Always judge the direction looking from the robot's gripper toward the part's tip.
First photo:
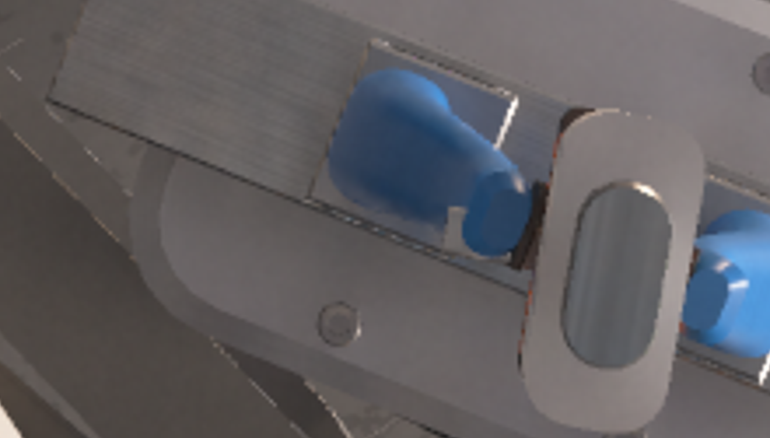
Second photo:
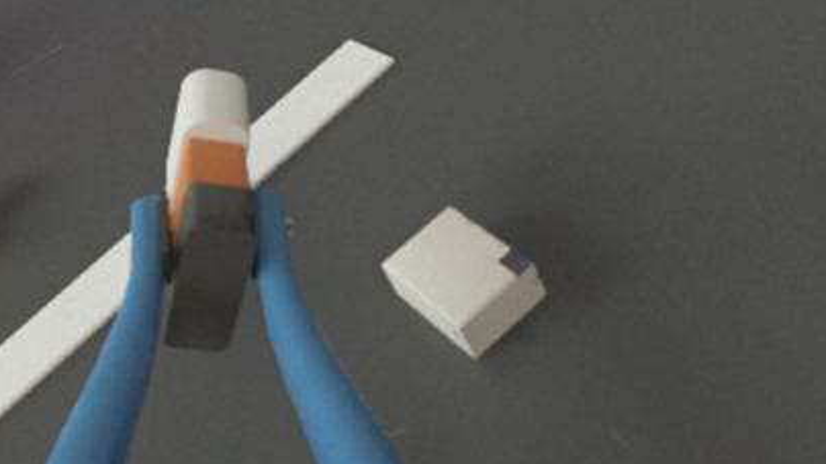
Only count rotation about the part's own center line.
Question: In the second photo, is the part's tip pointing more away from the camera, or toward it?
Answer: away

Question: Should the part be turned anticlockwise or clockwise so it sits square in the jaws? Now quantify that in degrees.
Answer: anticlockwise, 12°

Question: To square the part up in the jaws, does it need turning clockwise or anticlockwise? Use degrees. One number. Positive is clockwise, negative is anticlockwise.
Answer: -12

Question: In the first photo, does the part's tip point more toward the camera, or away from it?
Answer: toward
